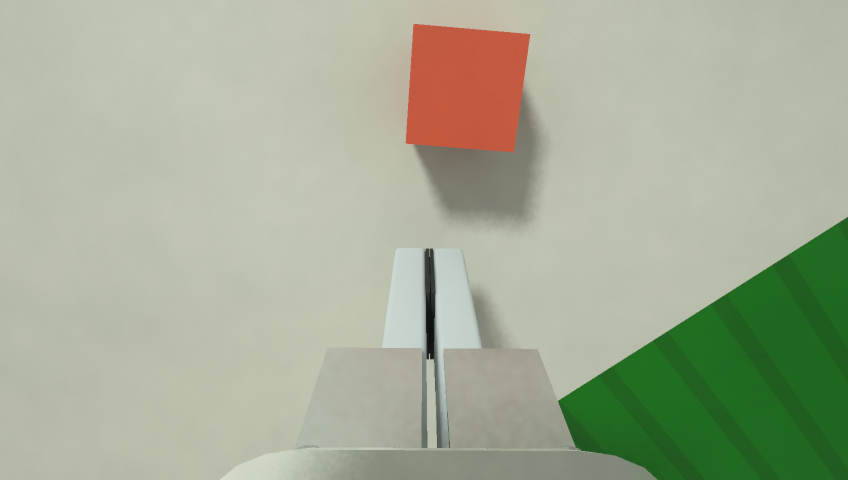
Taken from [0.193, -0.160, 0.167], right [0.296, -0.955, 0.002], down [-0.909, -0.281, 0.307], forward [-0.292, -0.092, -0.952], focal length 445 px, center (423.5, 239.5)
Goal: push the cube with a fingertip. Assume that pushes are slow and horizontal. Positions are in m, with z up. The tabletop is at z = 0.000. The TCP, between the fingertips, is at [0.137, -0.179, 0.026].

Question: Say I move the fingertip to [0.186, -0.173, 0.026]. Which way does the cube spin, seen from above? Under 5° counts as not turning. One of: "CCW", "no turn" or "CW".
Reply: no turn

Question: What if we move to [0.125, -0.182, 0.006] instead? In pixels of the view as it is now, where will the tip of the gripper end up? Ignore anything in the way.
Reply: [426, 287]
